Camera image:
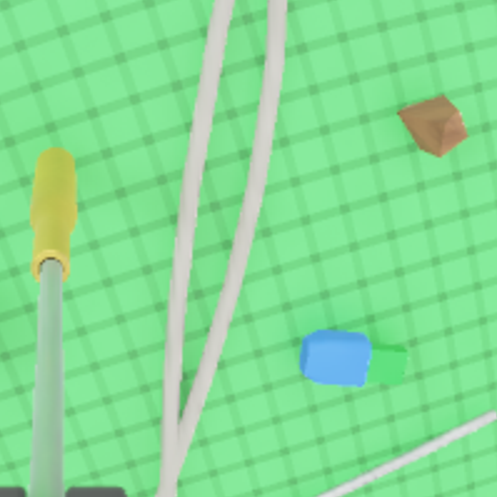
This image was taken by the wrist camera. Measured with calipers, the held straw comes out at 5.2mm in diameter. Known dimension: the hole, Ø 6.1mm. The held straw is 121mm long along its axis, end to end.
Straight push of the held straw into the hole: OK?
Yes. It's lined up and straight, so slide it straight in.

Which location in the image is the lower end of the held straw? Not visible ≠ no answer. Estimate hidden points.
(51, 269)

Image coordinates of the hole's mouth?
(50, 269)

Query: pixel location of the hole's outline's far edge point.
(50, 280)

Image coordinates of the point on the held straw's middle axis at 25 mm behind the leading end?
(50, 306)

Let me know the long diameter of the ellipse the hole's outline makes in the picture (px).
25

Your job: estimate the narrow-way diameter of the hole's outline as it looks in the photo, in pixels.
24

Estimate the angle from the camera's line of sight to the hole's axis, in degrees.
19

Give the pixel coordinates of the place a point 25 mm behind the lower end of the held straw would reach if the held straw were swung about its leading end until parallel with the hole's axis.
(49, 306)

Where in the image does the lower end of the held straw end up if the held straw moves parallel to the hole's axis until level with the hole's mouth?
(51, 269)
